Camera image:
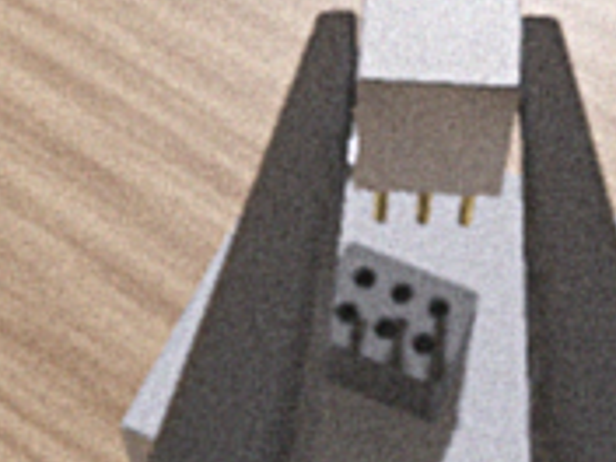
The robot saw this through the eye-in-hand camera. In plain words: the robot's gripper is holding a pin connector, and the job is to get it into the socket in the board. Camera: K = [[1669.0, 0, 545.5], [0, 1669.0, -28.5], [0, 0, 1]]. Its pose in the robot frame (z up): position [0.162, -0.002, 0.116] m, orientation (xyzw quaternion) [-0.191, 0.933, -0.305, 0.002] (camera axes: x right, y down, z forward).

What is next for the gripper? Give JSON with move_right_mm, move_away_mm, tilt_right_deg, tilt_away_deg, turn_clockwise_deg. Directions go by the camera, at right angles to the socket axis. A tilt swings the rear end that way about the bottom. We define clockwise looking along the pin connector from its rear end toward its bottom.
{"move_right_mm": -1.5, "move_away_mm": -5.9, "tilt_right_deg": 0, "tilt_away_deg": 0, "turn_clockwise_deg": 22}
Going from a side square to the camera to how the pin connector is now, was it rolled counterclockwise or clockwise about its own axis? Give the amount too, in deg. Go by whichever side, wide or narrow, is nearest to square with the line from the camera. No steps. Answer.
4 degrees counterclockwise
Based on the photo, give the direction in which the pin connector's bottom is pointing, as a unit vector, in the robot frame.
[0.00, 0.00, -1.00]
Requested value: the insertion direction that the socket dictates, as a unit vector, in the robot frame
[0.00, 0.00, -1.00]
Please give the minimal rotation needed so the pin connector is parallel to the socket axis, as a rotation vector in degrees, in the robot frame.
[0, 0, 0]
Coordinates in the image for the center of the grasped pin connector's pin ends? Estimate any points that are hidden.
(423, 199)
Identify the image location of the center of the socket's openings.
(393, 310)
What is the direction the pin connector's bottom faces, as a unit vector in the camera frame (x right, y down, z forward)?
[-0.11, 0.57, 0.81]
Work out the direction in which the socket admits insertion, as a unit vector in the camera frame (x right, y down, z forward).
[-0.11, 0.57, 0.81]
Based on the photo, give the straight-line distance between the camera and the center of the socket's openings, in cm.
14.7 cm
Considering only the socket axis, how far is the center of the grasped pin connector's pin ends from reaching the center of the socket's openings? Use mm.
9.8 mm
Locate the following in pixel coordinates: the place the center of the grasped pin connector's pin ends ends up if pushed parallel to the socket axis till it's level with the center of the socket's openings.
(417, 250)
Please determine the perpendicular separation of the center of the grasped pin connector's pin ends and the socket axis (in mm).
6.1
